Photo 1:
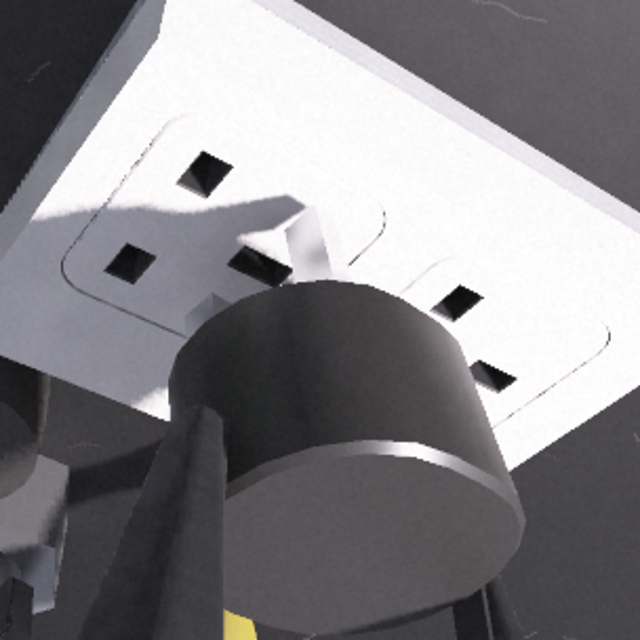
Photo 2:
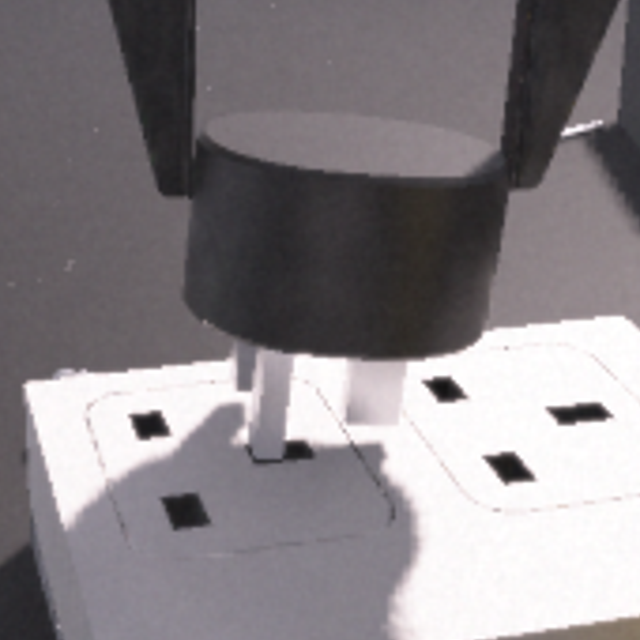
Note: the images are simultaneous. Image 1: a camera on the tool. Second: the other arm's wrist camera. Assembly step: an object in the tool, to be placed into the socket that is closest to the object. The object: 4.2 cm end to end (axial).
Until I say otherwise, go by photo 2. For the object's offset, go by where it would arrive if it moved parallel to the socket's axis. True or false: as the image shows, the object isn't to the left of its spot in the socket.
True
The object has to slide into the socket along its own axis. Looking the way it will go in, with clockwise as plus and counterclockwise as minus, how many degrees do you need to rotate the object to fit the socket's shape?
-10°
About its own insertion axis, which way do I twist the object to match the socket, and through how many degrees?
Counterclockwise, through 10 degrees.
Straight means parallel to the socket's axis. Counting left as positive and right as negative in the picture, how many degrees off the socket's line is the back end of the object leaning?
-4°
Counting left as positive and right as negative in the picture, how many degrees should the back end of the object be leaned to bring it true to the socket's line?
4°
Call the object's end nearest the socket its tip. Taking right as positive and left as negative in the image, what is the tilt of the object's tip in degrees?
-4°
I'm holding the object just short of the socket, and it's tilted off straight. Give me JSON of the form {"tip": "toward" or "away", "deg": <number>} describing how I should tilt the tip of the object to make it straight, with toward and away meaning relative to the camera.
{"tip": "away", "deg": 7}
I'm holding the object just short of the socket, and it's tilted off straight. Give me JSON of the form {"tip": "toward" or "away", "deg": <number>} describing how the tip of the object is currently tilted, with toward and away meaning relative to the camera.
{"tip": "toward", "deg": 7}
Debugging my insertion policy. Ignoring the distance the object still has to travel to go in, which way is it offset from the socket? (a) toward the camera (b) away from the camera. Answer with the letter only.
b
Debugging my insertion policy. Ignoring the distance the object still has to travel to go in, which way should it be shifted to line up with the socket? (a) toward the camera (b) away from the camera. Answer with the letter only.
a
